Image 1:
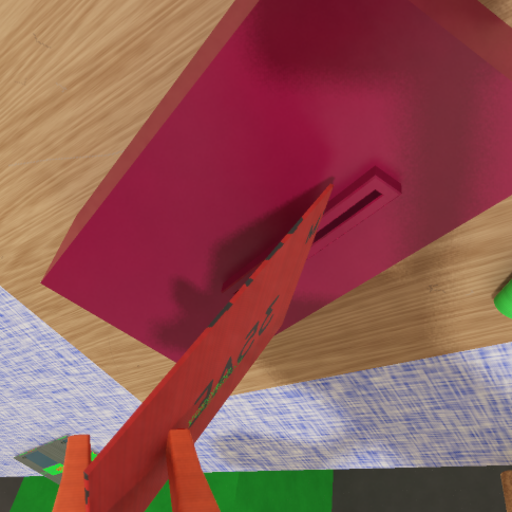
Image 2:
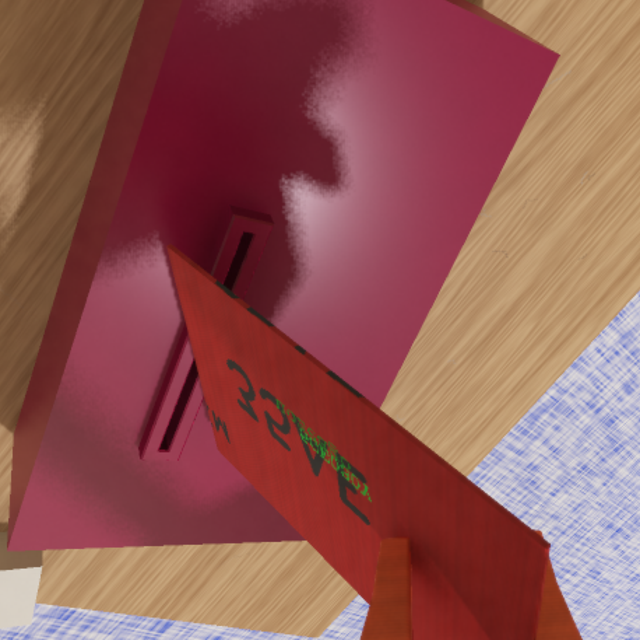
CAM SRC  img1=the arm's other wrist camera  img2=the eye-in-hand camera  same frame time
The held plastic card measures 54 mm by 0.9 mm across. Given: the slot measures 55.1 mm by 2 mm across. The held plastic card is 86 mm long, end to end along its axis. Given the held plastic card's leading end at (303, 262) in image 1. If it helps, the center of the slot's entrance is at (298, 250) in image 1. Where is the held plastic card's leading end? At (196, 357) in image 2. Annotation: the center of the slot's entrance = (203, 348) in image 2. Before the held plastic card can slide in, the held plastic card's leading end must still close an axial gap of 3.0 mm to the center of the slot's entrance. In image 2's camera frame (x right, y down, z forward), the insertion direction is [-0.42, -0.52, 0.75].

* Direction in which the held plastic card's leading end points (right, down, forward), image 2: [-0.73, -0.41, 0.55]
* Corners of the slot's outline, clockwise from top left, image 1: (235, 293), (373, 191), (380, 196), (240, 296)
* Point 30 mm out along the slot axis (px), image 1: (288, 341)
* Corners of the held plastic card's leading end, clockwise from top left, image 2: (167, 251), (172, 249), (219, 442), (216, 445)
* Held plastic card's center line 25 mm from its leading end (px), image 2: (269, 424)
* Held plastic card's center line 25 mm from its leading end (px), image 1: (257, 321)
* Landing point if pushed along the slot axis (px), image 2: (194, 348)
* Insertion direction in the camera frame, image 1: [0.28, -0.67, 0.68]
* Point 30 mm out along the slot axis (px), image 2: (230, 453)
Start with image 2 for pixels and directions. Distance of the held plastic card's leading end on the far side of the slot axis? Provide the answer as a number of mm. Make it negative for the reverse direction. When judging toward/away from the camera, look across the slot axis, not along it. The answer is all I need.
-0.8
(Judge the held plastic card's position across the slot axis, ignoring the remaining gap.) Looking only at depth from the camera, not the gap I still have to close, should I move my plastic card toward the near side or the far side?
Toward the far side.
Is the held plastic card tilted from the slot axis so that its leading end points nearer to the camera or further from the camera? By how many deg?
1.3° nearer
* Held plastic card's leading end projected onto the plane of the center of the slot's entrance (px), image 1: (304, 254)
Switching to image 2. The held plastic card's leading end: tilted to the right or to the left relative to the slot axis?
Left
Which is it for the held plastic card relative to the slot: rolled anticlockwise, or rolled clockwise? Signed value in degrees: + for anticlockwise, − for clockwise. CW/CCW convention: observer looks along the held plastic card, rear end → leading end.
27.7
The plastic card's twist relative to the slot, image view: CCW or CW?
CCW
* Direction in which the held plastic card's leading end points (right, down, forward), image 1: [0.62, -0.53, 0.58]
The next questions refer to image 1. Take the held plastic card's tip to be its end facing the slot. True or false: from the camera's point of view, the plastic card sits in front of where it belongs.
False
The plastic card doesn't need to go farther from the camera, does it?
No, it doesn't.
